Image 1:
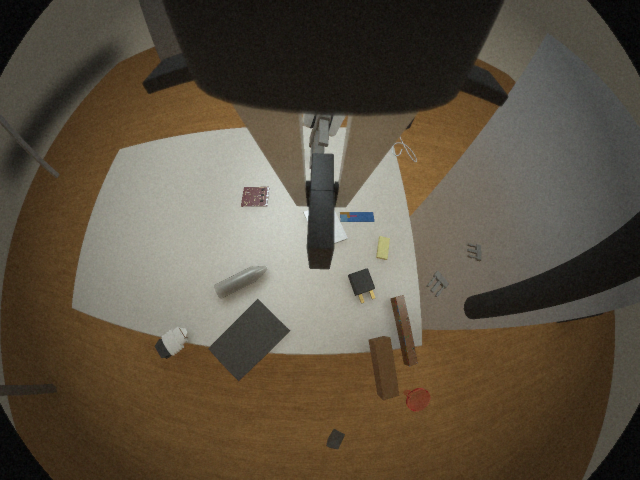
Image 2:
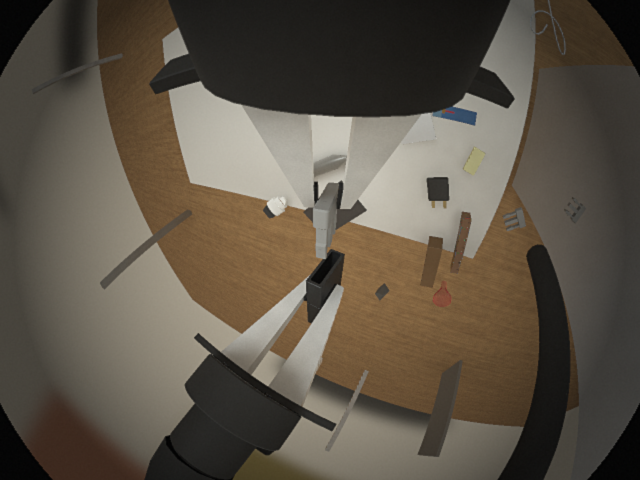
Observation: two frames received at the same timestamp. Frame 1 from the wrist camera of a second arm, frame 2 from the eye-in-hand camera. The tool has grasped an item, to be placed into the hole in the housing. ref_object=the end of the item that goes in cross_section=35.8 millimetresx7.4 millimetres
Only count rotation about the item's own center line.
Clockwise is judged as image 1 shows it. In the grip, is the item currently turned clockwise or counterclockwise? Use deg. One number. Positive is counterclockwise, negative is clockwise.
13
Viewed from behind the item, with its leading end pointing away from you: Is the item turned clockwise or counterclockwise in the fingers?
clockwise
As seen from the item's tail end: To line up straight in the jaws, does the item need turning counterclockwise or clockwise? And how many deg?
counterclockwise, 13°
